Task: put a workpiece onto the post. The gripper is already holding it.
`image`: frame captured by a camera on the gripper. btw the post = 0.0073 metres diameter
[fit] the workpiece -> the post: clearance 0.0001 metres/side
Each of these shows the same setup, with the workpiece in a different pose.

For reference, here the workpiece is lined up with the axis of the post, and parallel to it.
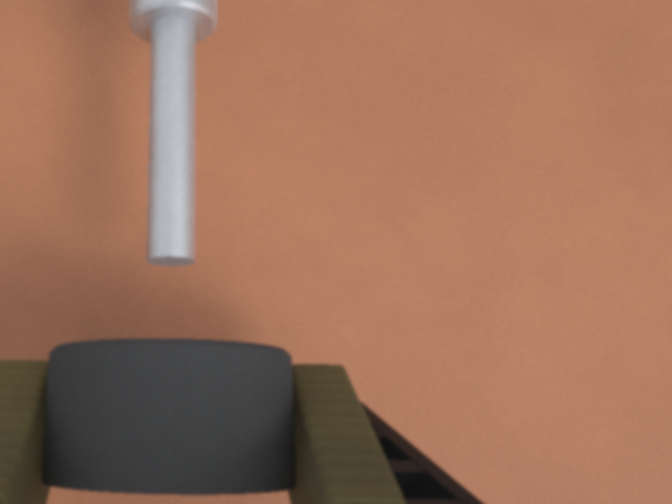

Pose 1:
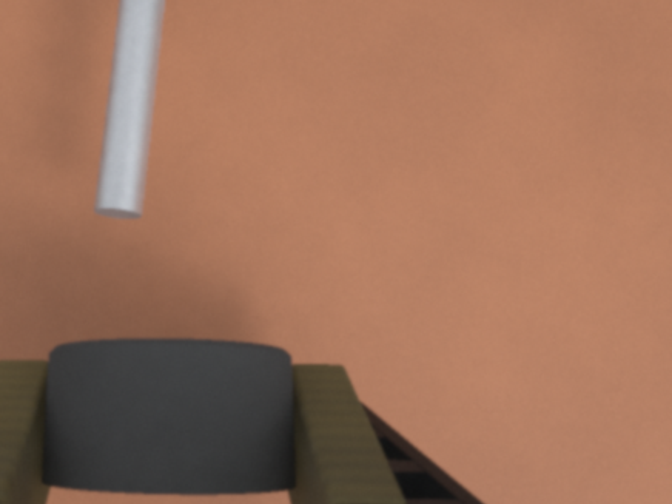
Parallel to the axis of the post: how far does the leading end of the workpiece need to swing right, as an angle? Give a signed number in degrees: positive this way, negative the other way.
5
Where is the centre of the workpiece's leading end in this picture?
(169, 350)
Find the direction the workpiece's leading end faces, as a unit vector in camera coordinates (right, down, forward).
[0.02, -0.96, 0.27]

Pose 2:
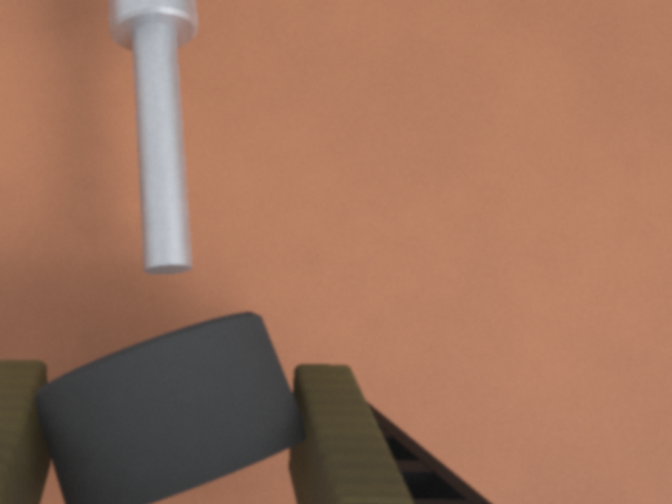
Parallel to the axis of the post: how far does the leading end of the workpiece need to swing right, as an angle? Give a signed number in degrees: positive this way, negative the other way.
17
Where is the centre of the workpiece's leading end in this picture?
(147, 354)
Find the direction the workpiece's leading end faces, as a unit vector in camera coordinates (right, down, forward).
[-0.34, -0.90, 0.27]

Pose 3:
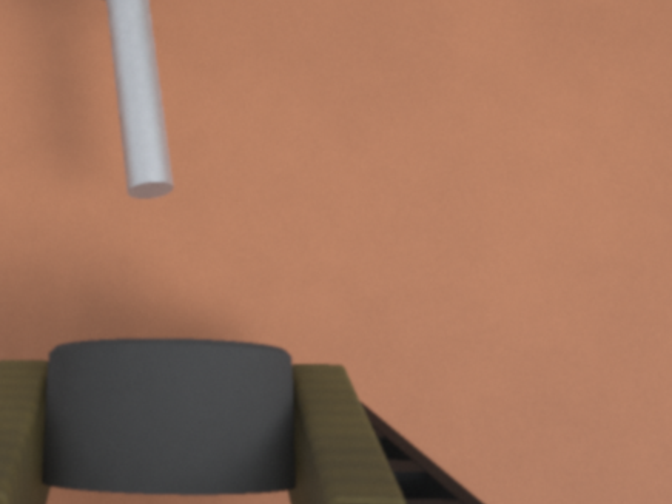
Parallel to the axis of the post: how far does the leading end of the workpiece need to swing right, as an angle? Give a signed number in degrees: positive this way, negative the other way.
-8
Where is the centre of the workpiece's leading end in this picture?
(169, 350)
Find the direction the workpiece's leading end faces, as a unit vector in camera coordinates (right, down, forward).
[0.02, -0.96, 0.27]

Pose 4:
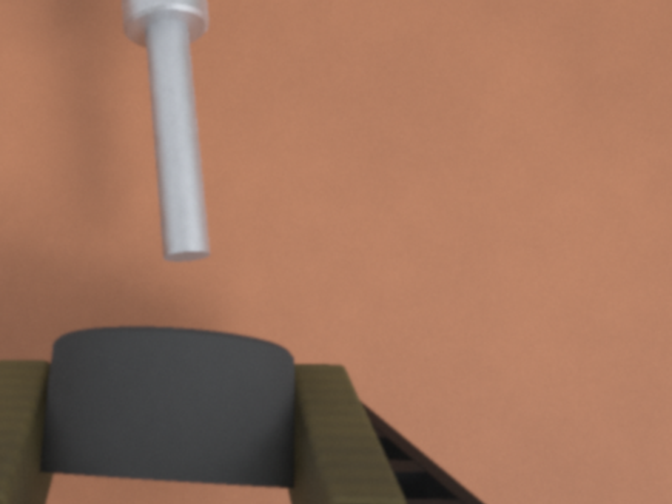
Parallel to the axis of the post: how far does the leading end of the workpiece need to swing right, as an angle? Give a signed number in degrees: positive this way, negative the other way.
-8
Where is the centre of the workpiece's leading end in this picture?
(172, 348)
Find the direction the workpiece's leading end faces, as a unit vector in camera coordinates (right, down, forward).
[0.06, -0.94, 0.33]

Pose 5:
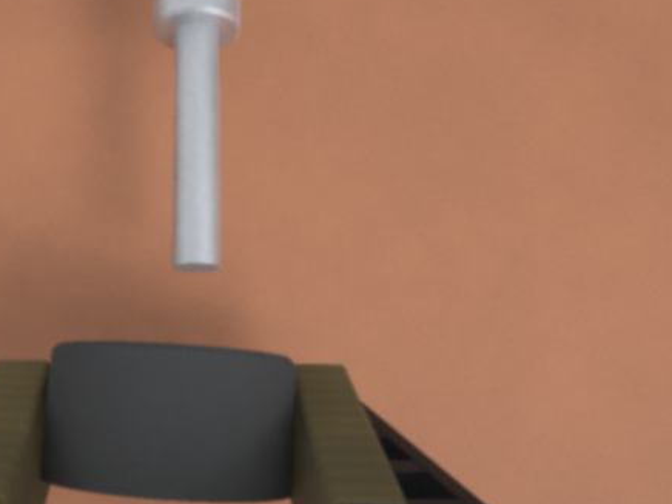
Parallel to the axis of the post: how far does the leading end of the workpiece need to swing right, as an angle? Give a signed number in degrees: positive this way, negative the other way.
-3
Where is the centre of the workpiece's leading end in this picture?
(173, 352)
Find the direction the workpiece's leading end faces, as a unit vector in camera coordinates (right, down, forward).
[0.06, -0.97, 0.25]

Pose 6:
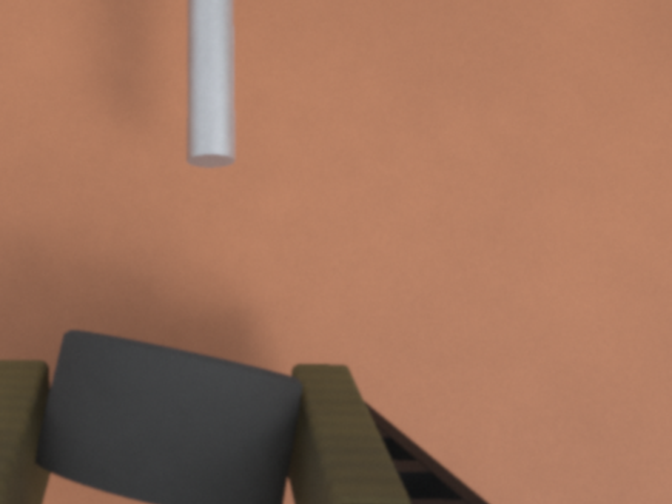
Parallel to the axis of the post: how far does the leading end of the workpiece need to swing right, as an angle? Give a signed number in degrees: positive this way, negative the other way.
-11
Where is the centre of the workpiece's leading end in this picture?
(182, 354)
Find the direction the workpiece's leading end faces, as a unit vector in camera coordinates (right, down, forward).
[0.21, -0.96, 0.21]
